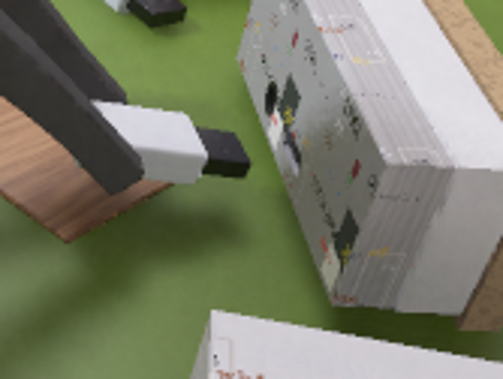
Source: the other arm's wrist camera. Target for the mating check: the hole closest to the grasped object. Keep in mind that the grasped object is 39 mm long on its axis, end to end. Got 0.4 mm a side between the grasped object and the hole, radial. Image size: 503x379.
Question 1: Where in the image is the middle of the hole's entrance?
[292, 151]

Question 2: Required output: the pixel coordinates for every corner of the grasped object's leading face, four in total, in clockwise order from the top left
[235, 131], [252, 163], [244, 180], [228, 148]

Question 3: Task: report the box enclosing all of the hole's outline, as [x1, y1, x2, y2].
[282, 125, 302, 177]

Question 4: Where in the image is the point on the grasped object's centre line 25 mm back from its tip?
[137, 142]

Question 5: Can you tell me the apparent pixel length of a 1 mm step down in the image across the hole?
4.5

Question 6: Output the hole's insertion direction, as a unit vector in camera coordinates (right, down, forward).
[0.98, 0.04, 0.17]

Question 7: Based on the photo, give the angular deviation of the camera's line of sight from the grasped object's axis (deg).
62 deg

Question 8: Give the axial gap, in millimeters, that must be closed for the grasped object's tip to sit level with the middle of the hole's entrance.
13 mm

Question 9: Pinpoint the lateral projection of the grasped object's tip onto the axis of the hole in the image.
[238, 147]

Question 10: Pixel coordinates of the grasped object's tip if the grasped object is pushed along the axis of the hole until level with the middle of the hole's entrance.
[294, 159]

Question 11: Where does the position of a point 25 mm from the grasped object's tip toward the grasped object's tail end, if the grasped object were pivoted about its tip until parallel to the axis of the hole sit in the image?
[130, 148]

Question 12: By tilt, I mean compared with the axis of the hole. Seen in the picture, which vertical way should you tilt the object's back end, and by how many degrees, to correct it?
Down, 3°

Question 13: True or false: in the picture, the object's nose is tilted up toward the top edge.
False

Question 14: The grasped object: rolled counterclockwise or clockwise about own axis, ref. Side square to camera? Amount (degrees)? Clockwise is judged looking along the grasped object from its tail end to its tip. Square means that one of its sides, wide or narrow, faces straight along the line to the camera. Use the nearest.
clockwise, 32 deg

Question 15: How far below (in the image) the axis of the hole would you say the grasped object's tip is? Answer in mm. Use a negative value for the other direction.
2

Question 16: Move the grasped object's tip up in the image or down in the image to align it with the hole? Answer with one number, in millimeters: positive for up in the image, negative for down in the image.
2

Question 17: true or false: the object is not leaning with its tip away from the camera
false

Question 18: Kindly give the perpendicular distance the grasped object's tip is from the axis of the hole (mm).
3 mm
